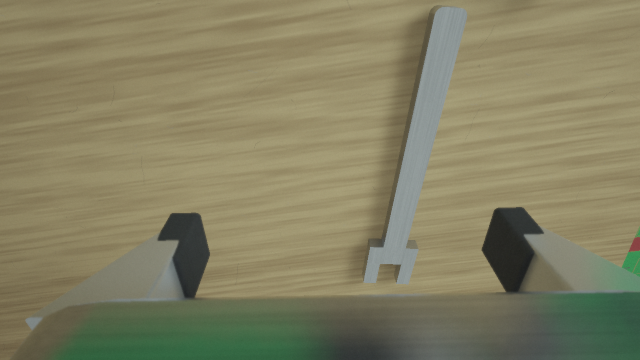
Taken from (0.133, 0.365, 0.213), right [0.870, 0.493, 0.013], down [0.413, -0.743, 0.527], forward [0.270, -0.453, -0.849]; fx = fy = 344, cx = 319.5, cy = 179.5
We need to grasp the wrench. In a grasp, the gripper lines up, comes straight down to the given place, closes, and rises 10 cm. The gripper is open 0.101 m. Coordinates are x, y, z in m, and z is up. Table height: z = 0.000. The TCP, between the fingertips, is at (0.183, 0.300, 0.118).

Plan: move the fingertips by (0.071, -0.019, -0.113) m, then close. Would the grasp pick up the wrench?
Yes

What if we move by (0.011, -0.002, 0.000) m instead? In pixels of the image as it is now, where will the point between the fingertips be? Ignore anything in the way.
(368, 247)

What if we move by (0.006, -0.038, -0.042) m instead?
(310, 233)

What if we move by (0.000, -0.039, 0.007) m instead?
(296, 309)

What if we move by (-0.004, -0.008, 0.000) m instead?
(325, 243)
